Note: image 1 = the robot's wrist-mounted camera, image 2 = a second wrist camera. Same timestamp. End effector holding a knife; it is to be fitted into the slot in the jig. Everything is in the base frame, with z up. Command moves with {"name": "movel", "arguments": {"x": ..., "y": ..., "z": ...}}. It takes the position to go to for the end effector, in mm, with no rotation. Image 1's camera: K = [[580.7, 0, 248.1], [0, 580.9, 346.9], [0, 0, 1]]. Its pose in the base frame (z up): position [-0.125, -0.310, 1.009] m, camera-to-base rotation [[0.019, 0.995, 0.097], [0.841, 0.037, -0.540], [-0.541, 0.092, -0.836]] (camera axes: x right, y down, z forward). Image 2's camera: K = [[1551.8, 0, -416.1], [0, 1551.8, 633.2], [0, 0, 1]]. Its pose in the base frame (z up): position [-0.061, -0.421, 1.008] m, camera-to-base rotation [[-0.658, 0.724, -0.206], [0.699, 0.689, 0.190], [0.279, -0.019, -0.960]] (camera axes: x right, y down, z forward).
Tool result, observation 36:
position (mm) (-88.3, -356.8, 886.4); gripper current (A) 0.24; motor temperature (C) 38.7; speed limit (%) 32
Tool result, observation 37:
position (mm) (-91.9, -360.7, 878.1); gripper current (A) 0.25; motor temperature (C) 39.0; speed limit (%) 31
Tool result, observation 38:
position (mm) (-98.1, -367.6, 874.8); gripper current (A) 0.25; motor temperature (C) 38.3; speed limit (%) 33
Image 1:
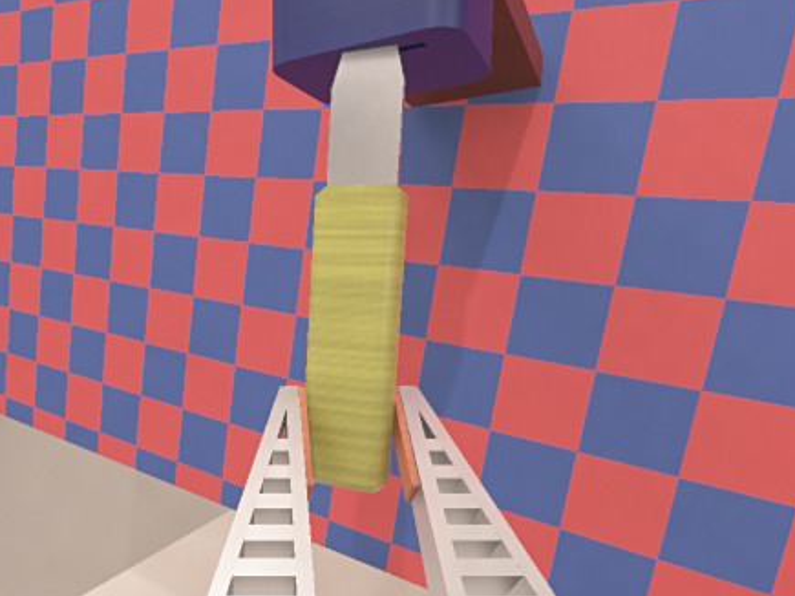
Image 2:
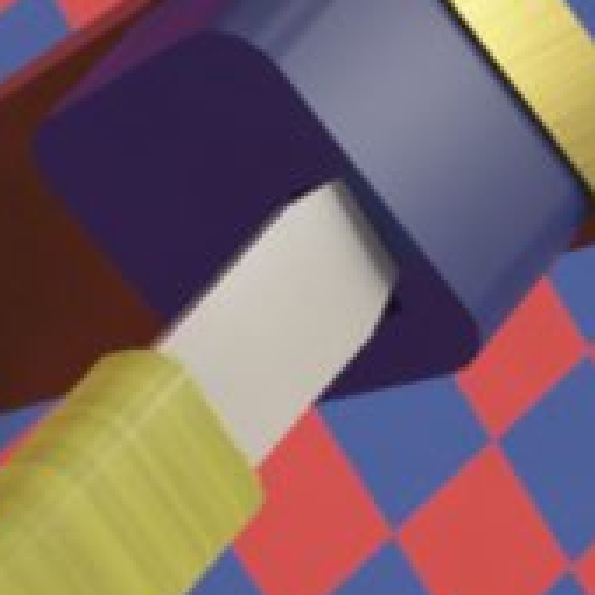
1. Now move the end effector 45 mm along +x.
{"name": "movel", "arguments": {"x": -53.1, "y": -367.6, "z": 874.8}}
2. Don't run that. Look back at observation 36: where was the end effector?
(-88.3, -356.8, 886.4)
